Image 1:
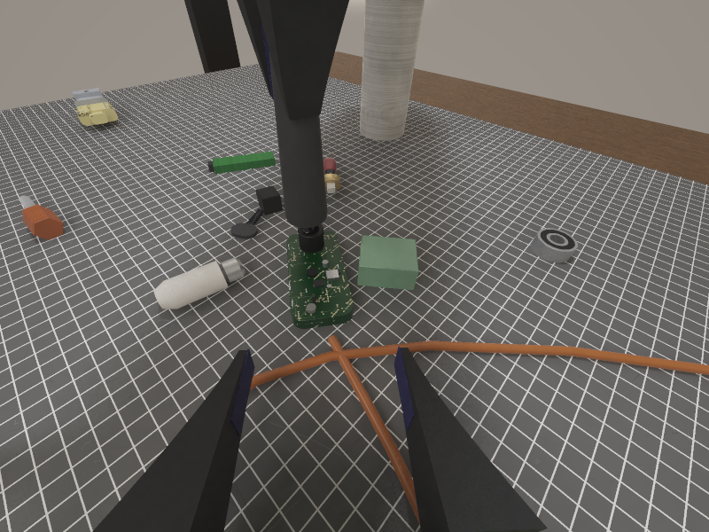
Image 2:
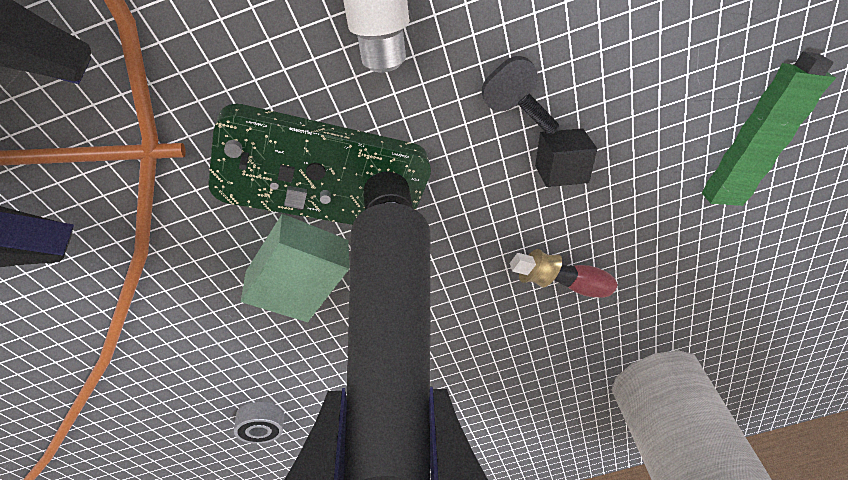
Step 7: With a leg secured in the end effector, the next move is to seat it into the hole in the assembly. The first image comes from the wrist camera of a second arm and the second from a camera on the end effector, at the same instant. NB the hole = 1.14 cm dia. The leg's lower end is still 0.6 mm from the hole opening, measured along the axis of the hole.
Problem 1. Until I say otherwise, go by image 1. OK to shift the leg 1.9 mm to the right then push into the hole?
No. Swing the leg's rear end 5.8° further from the camera, pivoting on its tip. Then make that move, and guide it straight in.
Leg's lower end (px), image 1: (307,228)
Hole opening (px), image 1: (310,228)
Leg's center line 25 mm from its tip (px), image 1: (305,200)
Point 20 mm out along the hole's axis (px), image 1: (308,205)
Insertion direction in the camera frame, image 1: [-0.02, 0.70, 0.72]
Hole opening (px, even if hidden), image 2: (389,214)
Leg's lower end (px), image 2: (391,211)
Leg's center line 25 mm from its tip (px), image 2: (390,254)
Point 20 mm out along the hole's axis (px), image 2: (394,249)
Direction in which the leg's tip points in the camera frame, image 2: [-0.04, -0.64, 0.77]
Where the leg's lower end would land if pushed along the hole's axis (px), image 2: (391,210)
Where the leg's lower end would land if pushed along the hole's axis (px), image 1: (308,229)
